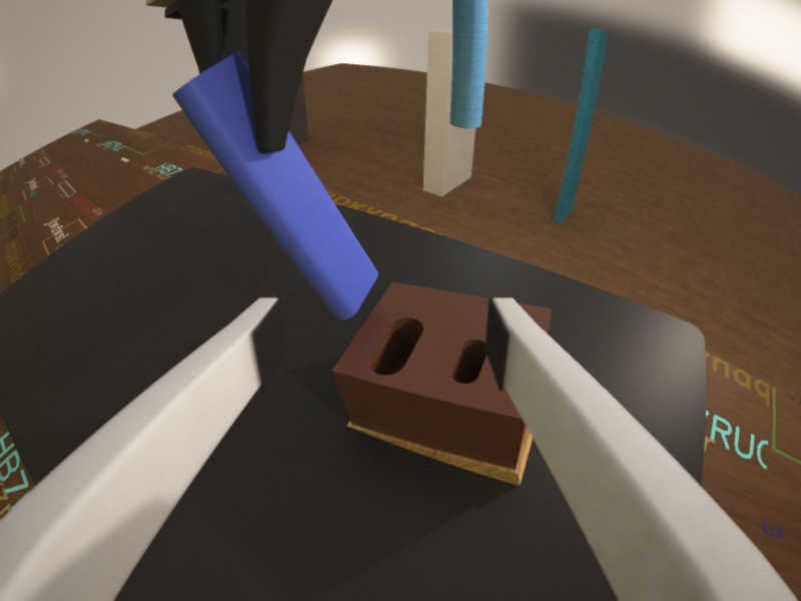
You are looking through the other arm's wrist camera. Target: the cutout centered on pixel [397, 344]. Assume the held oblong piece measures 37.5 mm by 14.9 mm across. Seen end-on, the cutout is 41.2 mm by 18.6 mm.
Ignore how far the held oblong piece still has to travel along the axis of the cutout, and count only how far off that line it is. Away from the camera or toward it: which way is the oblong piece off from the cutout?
away

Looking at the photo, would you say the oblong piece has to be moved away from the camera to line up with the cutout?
No

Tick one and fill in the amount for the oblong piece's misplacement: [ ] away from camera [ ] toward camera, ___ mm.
Away from camera, 31 mm

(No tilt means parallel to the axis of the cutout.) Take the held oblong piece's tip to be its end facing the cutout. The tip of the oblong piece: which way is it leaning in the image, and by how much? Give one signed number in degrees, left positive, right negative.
-18°

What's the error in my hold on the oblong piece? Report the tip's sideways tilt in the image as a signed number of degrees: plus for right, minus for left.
18°

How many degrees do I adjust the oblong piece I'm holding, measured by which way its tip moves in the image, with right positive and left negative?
-18°

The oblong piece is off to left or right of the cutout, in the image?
Left

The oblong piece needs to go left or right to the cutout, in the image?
Right

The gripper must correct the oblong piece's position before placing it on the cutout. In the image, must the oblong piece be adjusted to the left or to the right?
To the right

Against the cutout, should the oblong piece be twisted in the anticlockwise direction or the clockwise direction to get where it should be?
anticlockwise

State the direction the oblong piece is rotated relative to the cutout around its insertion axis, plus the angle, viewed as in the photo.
clockwise, 3°

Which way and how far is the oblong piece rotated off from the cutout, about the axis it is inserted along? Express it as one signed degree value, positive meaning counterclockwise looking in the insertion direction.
-3°
